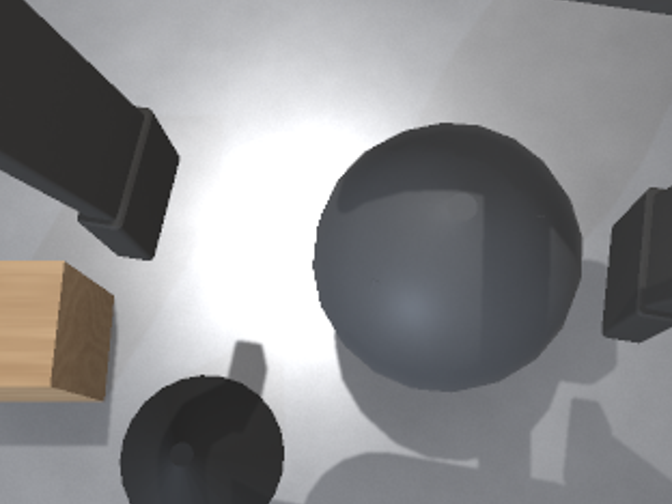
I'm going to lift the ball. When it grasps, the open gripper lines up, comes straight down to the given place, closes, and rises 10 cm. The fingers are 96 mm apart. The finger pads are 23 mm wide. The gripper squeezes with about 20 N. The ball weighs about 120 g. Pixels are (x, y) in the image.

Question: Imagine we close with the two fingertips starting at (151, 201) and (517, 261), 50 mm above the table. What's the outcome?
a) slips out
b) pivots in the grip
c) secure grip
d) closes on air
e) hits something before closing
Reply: e
